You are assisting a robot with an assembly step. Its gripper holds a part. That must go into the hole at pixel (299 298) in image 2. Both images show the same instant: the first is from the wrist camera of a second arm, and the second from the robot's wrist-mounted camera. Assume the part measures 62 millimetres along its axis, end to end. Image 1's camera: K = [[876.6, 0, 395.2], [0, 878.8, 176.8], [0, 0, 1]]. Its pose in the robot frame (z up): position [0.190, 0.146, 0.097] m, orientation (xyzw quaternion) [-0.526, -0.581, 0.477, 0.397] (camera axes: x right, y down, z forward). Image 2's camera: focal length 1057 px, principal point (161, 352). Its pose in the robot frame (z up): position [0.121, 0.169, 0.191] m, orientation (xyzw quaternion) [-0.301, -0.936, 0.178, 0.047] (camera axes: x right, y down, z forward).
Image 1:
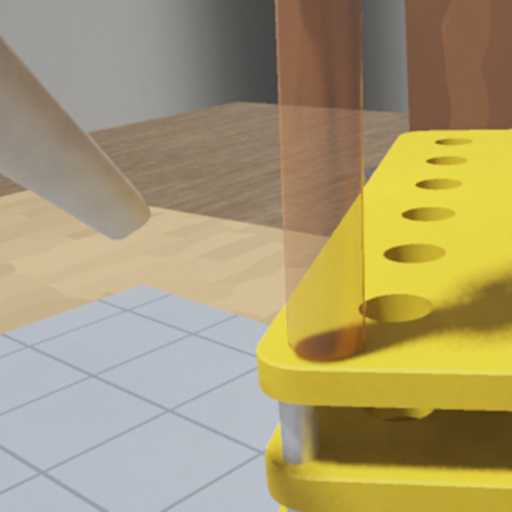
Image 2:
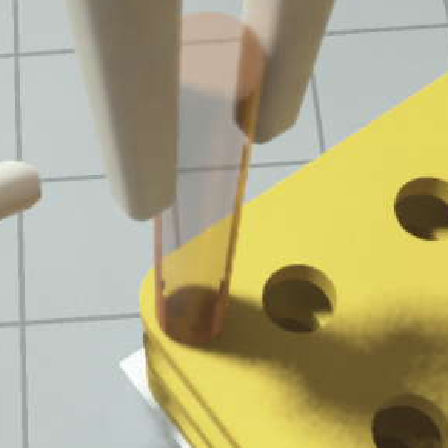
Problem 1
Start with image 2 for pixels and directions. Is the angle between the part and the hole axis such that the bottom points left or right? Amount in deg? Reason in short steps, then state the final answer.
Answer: Bottom at (190, 314)
50 mm back along its center line: (203, 132)
If it were straight, that would be at (192, 119)
The difference has a component of 12.2 px right
At about 9.86 px/mm, that's 12.2 / 9.86 = 1.2 mm
Its tail end leans asin(1.2 / 50) = 1° that way, so its bottom points left
=> Left, 1°

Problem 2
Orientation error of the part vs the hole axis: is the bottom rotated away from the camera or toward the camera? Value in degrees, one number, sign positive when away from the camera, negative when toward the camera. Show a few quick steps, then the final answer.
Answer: If it were straight, the part would be seen about 23° from end-on
It's seen about 22° from end-on
Its tail end leans 23 - 22 = 1° toward the camera, so its bottom points away from the camera
=> 1

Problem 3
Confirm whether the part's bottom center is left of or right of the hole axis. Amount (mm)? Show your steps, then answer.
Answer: Bottom at (190, 314), hole at (299, 298)
Gap along the axis ≈ 0.3 mm
Pushed straight in, it lands at (190, 314)
Its miss has a component of 106.3 px left
Scale that way ≈ 6.86 px/mm
Offset = 106.3 / 6.86 = 15.5 mm
=> Left, 15.5 mm

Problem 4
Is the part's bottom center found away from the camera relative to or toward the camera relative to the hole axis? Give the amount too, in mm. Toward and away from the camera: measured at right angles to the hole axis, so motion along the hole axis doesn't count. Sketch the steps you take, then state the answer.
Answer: Image 2: bottom at (190, 314), hole at (299, 298)
Image 1: bottom at (326, 345), hole at (395, 307)
Let g be the gap along the axis, d the offset away from image 2's camera, and s the offset to the right in image 2
s ≈ -15.5 mm
In image 2 it looks -6.0 mm out along the axis: 0.42 g + 0.9 d + 0.11 s = -6.0
In image 1 it looks -4.6 mm out along the axis: 0.93 g + 0.29 d + 0.22 s = -4.6
Solving: g = 0.2 mm, d = -4.9 mm
=> Toward, 4.9 mm
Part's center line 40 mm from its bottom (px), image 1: (319, 38)
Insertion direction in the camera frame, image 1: [0.04, 0.97, 0.23]
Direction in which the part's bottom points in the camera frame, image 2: [0.00, 0.33, 0.94]
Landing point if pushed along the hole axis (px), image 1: (326, 348)

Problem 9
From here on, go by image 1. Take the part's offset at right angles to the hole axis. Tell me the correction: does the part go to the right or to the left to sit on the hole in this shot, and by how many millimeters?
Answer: To the right, 9.8 millimeters
